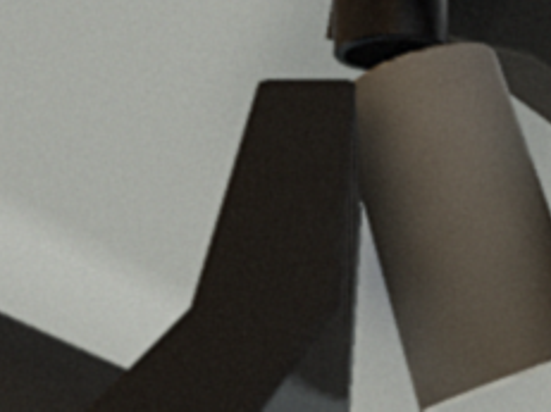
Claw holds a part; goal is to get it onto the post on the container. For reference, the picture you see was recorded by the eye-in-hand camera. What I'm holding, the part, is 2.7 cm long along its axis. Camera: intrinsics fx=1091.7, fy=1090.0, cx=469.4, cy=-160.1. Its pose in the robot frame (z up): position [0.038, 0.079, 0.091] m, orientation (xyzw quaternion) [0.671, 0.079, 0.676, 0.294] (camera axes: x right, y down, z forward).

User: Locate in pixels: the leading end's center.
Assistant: (415, 77)

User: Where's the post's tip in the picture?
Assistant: (391, 55)

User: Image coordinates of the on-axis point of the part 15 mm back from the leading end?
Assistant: (464, 232)

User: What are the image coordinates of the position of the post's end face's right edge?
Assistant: (449, 53)

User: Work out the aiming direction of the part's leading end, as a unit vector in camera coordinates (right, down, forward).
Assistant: [-0.31, -0.83, 0.46]

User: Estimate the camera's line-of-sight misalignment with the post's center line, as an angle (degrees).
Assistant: 71

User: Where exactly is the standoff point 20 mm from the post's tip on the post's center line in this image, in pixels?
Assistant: (395, 275)

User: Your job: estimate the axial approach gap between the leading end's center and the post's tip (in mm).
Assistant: 2.2

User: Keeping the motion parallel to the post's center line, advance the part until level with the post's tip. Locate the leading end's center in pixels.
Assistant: (414, 55)

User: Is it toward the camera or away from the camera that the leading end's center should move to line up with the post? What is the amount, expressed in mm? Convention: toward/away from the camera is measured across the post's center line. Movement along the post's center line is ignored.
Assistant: 0.3 mm toward

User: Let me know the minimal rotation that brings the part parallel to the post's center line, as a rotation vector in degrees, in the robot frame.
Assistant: [10, -10, 4]

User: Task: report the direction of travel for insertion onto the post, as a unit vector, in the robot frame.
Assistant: [0.72, 0.54, -0.44]

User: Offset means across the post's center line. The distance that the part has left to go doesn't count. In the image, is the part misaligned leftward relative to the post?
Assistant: No

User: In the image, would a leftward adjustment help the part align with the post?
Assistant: Yes

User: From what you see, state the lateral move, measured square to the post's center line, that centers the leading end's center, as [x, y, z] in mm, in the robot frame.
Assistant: [-0.5, -0.9, -2.0]

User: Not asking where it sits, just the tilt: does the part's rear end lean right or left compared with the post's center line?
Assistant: Right

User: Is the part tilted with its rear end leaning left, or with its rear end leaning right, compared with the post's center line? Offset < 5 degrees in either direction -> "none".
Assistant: Right

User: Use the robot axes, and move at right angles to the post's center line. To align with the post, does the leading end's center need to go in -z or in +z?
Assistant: -z
